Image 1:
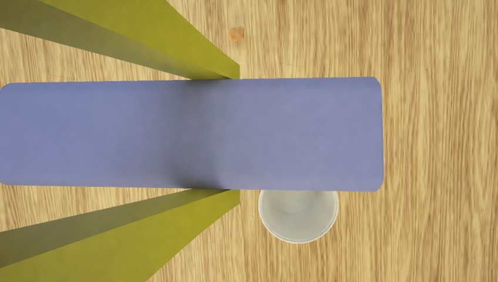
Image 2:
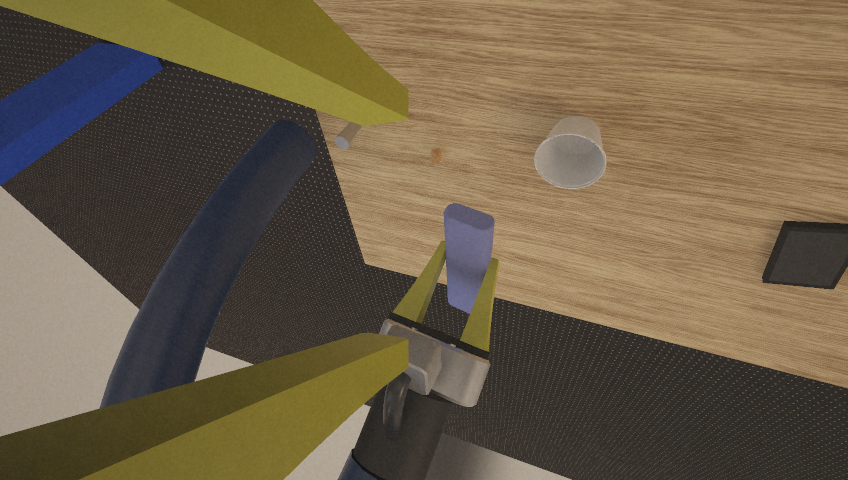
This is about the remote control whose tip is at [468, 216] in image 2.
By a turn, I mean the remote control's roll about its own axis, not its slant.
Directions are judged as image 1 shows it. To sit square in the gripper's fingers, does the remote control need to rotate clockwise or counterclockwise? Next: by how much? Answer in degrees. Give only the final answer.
Clockwise, 4°
